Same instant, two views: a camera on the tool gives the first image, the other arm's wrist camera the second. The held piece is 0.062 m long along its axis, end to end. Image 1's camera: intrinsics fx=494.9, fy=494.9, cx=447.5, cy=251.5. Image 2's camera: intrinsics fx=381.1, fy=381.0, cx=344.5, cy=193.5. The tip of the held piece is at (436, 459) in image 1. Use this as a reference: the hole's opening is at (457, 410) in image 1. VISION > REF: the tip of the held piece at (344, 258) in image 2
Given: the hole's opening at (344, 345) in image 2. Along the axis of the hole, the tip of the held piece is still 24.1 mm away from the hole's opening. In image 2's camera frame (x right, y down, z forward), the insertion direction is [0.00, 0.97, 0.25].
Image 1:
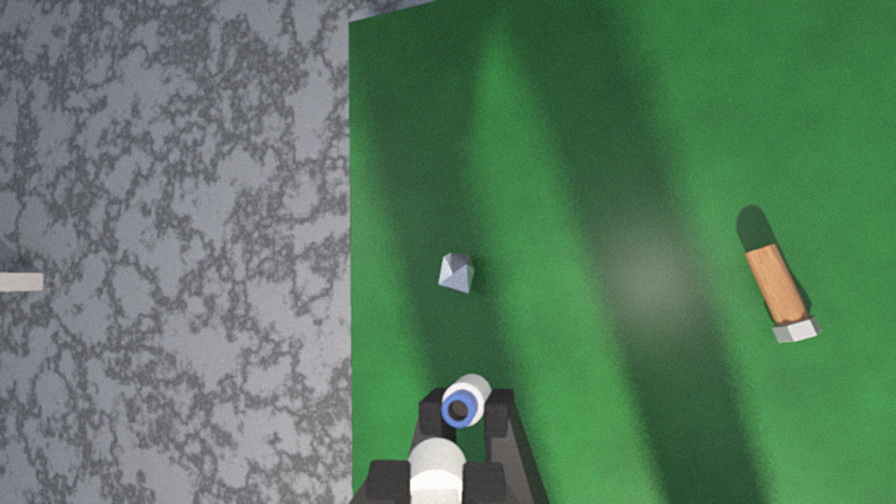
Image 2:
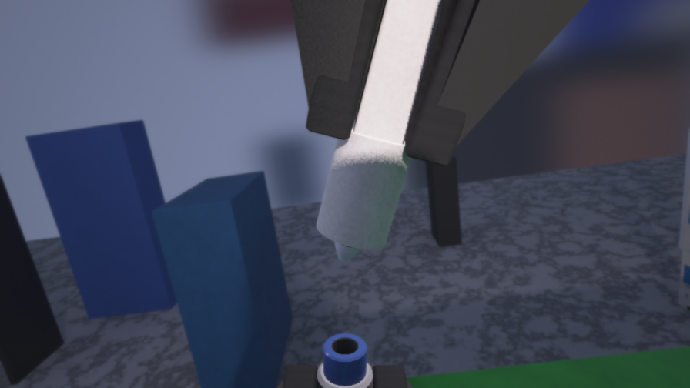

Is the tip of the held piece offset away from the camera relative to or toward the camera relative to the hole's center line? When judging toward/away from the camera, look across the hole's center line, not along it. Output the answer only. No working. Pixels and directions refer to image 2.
toward
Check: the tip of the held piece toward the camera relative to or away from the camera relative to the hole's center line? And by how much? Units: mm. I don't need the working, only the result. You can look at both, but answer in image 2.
toward, 6 mm
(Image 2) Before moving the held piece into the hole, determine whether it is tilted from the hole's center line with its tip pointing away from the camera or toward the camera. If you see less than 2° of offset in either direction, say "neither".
neither
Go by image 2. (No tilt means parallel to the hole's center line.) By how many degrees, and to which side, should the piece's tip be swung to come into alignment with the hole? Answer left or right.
14 degrees, right
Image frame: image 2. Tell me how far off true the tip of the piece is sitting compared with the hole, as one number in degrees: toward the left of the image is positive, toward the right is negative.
14°
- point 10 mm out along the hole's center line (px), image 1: (450, 420)
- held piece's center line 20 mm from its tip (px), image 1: (435, 495)
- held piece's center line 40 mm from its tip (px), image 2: (400, 50)
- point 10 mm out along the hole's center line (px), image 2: (344, 306)
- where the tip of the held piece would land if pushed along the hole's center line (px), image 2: (344, 362)
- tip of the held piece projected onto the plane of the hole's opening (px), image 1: (457, 430)
